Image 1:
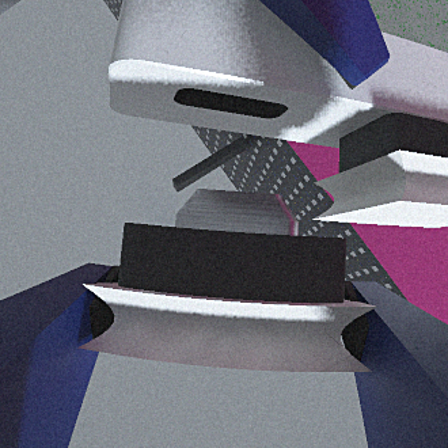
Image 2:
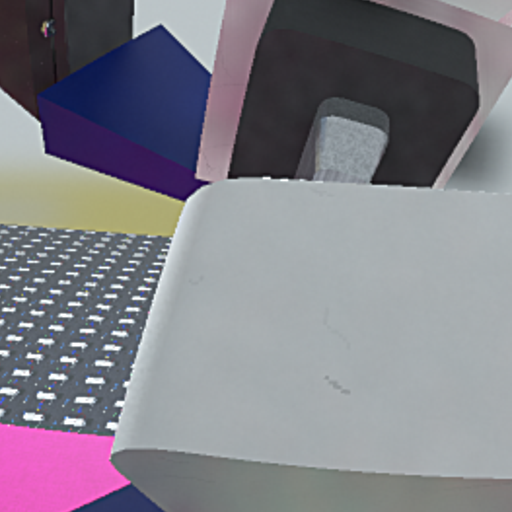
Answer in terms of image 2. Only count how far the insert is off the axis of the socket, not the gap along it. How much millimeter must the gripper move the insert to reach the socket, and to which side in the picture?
7.5 mm to the right
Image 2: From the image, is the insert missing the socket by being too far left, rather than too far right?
Yes
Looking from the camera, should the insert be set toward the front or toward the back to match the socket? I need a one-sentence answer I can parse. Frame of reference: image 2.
It should be set toward the front.
